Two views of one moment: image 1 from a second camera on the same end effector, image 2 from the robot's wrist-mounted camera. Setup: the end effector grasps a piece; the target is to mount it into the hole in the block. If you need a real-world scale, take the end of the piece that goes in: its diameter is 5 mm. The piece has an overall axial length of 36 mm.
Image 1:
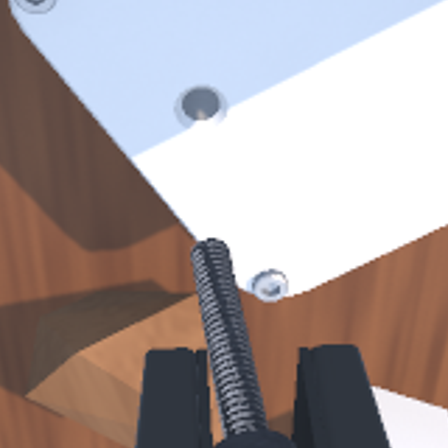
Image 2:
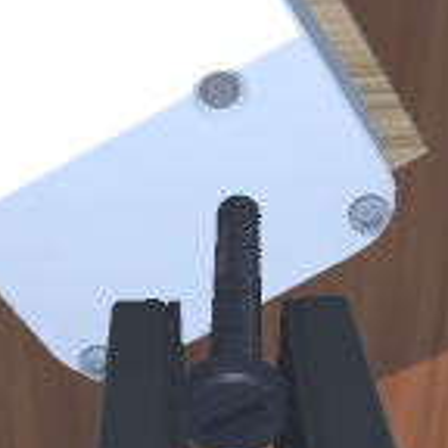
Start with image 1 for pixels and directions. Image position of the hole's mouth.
(201, 108)

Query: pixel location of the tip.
(209, 252)

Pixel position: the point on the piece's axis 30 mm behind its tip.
(247, 438)

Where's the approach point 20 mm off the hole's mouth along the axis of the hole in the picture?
(206, 195)

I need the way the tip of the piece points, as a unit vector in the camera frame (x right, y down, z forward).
[-0.12, -0.73, 0.67]

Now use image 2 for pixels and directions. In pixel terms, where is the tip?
(238, 212)

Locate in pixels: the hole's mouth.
(220, 93)

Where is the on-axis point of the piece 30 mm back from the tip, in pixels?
(234, 375)

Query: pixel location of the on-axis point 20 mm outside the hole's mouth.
(231, 165)

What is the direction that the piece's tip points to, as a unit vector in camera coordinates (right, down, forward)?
[0.06, -0.59, 0.81]

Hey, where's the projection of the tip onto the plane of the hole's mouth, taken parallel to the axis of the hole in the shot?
(220, 93)

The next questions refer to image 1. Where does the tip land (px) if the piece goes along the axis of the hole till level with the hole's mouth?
(201, 109)

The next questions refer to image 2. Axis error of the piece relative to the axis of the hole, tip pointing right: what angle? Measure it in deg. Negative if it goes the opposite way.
5

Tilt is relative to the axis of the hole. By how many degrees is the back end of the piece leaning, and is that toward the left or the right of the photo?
5°, toward the left.

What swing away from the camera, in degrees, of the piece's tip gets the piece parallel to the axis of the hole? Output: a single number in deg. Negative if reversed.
-1
